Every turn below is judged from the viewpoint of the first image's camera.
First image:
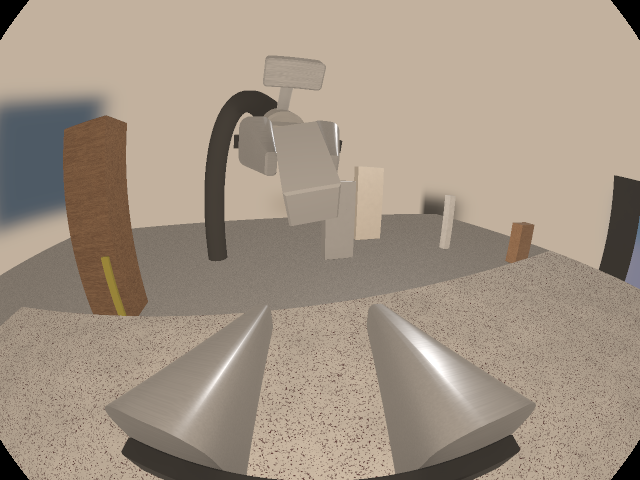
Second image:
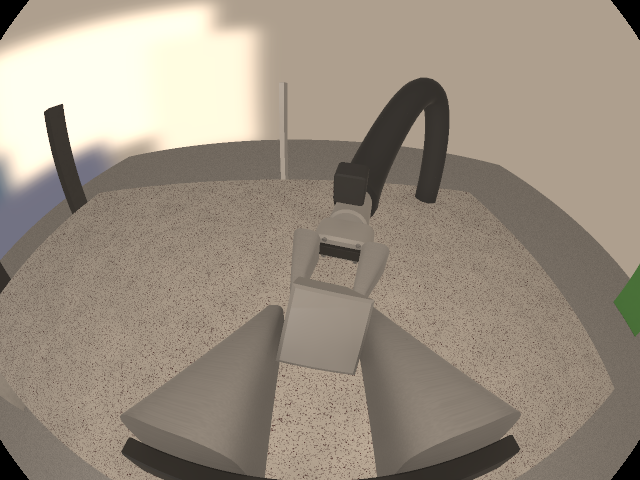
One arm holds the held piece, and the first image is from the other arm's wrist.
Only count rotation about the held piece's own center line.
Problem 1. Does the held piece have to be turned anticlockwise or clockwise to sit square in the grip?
clockwise
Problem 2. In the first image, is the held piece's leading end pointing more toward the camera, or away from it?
toward
